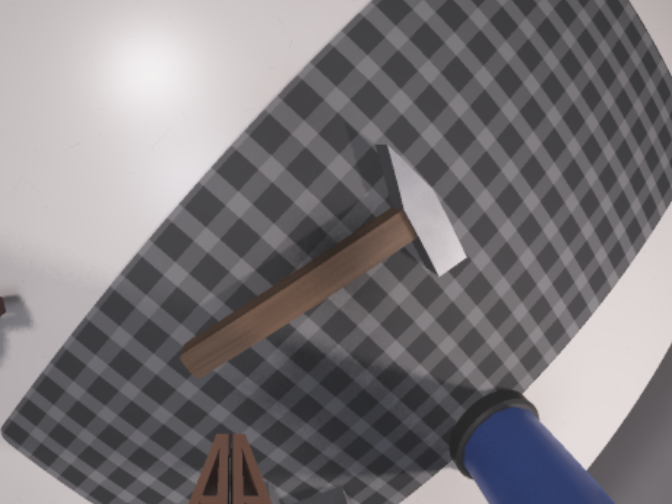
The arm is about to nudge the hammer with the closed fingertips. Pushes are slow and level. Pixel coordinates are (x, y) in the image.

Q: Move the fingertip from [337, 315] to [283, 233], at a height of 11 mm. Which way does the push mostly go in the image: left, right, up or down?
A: up

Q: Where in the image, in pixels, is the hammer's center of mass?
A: [408, 225]

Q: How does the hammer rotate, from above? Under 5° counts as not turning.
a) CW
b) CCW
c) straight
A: a
